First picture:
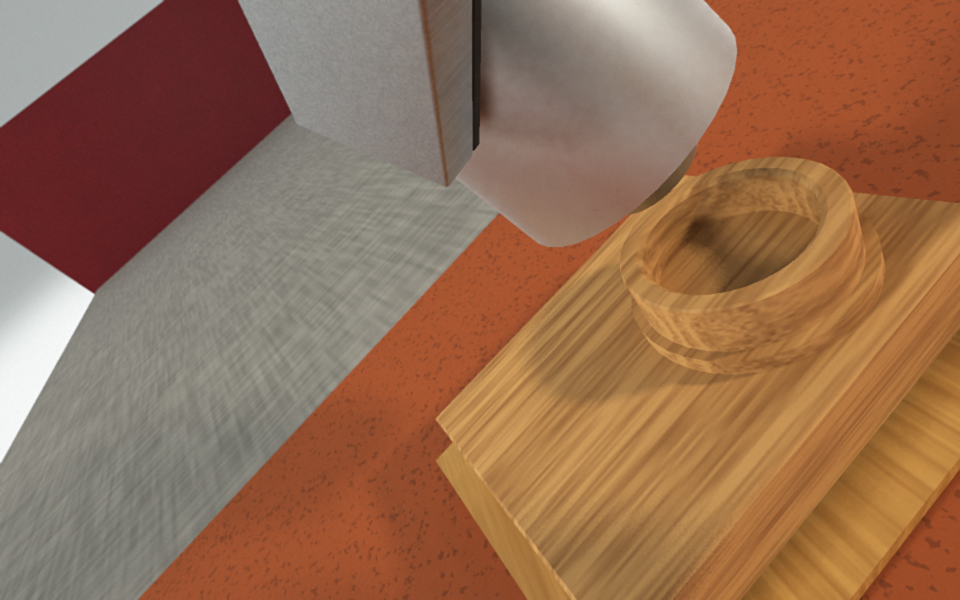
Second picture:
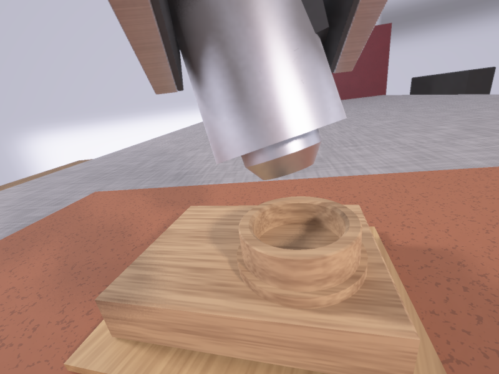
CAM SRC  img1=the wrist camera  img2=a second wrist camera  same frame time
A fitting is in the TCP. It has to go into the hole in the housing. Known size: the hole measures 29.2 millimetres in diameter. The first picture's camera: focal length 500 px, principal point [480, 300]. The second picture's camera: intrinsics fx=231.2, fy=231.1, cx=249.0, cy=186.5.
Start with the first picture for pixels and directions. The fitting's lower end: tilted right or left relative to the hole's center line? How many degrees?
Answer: right, 17 degrees
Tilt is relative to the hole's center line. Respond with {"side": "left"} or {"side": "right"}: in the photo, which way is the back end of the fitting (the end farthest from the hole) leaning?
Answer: {"side": "left"}
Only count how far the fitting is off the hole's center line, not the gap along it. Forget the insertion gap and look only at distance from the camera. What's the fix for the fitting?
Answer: Move it toward the camera.
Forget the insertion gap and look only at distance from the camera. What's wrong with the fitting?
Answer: Too far from the camera.
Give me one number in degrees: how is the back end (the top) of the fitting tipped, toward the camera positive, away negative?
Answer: +2°
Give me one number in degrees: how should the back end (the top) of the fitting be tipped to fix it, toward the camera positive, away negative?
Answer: -2°
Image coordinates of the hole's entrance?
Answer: [721, 227]
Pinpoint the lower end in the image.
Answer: [651, 170]
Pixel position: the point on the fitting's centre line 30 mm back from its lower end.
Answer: [519, 53]
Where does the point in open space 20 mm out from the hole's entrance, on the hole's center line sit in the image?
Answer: [680, 135]
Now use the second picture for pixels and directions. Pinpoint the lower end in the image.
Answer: [287, 170]
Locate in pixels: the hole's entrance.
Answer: [296, 219]
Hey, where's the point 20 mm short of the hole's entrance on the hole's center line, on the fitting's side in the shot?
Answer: [293, 159]
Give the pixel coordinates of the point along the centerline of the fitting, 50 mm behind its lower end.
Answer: [235, 13]
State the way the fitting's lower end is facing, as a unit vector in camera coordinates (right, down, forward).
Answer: [0.33, 0.93, 0.14]
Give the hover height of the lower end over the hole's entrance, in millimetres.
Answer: 14 mm
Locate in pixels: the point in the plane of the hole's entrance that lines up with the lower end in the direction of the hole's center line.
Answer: [290, 210]
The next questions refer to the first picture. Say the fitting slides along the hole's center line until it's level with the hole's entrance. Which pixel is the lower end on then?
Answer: [680, 231]
